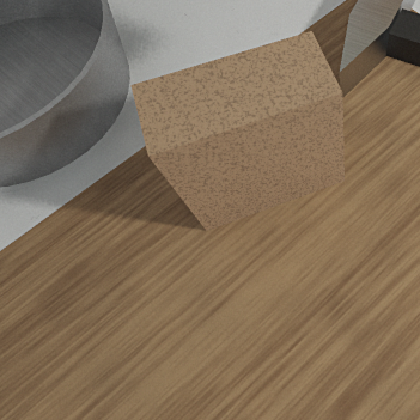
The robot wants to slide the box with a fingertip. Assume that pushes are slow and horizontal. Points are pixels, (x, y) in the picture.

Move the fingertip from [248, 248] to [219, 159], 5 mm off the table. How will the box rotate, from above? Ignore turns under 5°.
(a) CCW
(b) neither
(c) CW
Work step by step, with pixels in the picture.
In the picture, it goes mostly up.
The center of mass is at [254, 140]. Projected to the push's height, it's at [265, 174].
The push's line passes left of the center of mass.
Pushing up, left of the center of mass, turns it clockwise.
Answer: c
